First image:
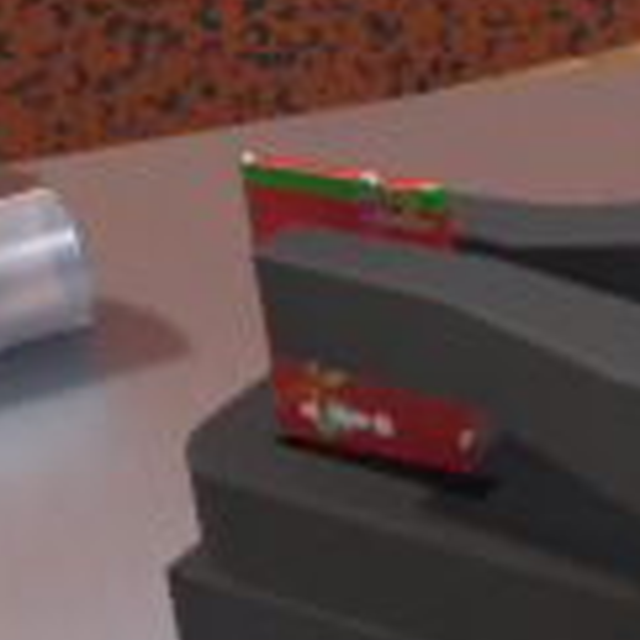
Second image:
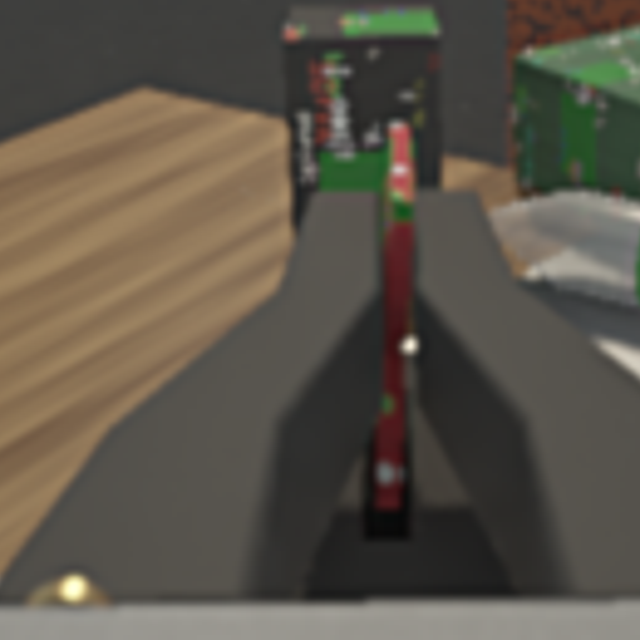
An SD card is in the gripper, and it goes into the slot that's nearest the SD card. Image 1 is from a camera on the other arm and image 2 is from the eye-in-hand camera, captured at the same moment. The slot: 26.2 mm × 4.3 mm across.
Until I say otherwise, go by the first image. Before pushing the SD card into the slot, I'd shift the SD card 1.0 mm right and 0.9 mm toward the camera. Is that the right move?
No. Swing the SD card's rear end 5° toward the camera, pivoting on its bottom. Then make that move, and slide it straight in.
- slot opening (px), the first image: (387, 458)
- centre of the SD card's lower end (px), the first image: (377, 448)
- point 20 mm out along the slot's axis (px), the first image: (366, 296)
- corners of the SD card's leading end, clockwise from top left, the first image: (280, 433), (291, 425), (476, 464), (465, 473)
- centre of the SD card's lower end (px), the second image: (387, 443)
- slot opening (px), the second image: (386, 457)
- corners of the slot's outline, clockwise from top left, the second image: (369, 391), (406, 390), (408, 537), (363, 537)
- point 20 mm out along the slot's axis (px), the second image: (381, 285)
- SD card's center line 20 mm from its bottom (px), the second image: (396, 267)
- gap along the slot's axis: 0.8 mm
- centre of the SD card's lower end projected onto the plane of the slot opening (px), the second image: (387, 450)
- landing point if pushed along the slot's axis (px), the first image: (378, 455)

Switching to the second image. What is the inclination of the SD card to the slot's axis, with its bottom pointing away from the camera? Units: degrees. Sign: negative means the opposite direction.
-3

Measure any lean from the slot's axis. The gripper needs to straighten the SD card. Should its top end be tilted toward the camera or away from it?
toward
